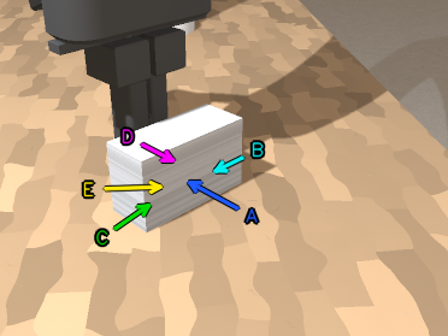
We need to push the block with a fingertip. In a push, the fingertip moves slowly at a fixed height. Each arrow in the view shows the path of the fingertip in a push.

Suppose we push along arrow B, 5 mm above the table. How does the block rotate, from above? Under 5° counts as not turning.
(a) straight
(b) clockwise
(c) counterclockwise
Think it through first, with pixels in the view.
The push goes from [242, 157] to [215, 170].
In the view, it goes mostly left.
The center of mass is at [178, 163]. Projected to the push's height, it's at [179, 189].
The push's line passes through the center of mass.
Pushing left, through the center of mass, slides it with almost no turn.
Answer: a
